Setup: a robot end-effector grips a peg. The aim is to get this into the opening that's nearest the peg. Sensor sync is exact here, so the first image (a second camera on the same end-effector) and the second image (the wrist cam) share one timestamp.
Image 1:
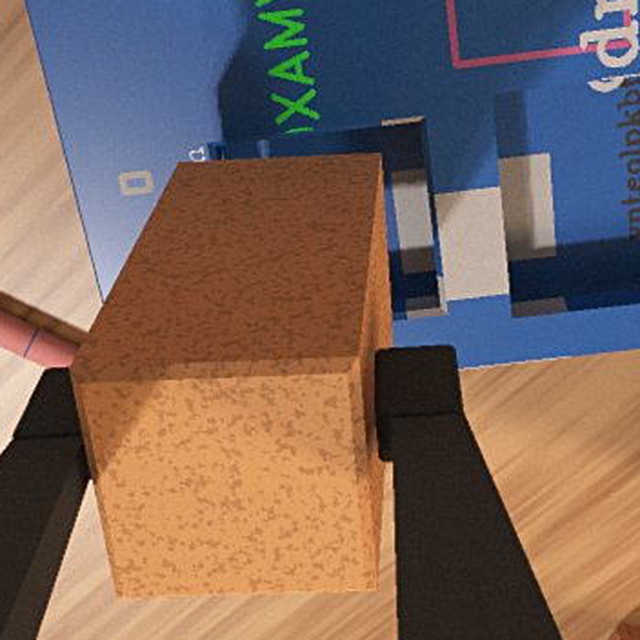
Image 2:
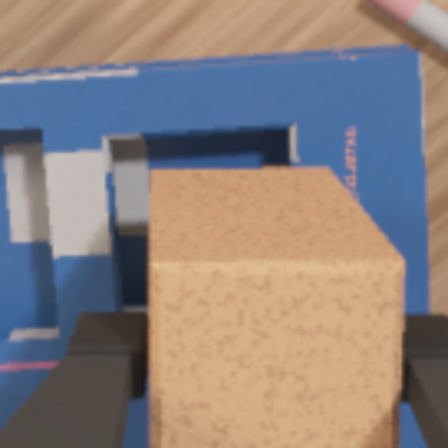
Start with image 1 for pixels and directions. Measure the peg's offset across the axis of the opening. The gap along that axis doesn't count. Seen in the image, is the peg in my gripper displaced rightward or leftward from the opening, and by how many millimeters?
Leftward, 6 mm

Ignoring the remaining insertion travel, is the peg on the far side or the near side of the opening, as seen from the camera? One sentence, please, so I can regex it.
It is on the near side.

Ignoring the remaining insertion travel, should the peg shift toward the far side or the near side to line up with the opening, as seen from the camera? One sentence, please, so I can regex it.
It should shift toward the far side.

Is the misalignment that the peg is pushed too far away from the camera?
No

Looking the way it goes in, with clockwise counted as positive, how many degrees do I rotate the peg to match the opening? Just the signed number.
-4

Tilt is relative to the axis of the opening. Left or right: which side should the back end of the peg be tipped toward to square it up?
Right

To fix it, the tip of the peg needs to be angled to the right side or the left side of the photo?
It needs to be angled to the left side.
